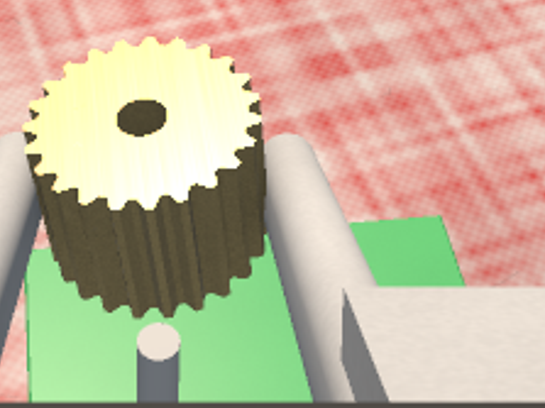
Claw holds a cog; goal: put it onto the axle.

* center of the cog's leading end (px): (160, 226)
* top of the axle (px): (158, 341)
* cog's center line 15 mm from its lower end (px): (146, 146)
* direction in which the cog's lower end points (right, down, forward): [0.09, 0.76, 0.64]
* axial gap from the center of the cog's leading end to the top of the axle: 19.9 mm
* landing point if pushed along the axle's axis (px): (159, 317)
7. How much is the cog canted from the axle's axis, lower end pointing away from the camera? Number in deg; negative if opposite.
-1
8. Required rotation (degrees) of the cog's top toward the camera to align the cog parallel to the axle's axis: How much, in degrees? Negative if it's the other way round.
1
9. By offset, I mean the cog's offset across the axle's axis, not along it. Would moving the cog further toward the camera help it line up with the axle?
Yes
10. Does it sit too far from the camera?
Yes.
